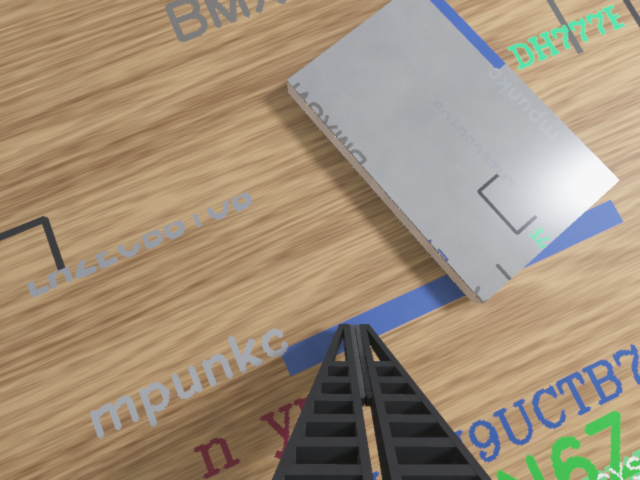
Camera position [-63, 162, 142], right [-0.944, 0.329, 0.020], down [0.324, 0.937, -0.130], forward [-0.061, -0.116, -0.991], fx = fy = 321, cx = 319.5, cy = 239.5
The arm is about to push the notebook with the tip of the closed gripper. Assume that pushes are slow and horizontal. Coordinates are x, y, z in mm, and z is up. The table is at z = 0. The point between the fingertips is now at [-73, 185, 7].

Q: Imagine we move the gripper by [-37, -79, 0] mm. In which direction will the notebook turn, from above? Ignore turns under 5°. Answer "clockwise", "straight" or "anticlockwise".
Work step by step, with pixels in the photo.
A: The push goes from [353, 328] to [372, 129].
In the photo, it goes mostly up.
The center of mass is at [446, 135].
The push's line passes left of the center of mass.
Pushing up, left of the center of mass, turns it clockwise.
Answer: clockwise

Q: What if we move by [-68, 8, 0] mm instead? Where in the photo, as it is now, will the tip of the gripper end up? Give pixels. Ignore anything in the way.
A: [511, 291]

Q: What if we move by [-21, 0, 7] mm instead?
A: [407, 312]

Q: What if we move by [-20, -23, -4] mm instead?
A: [378, 260]

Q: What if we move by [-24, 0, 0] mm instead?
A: [407, 309]

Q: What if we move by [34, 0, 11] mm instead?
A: [272, 363]
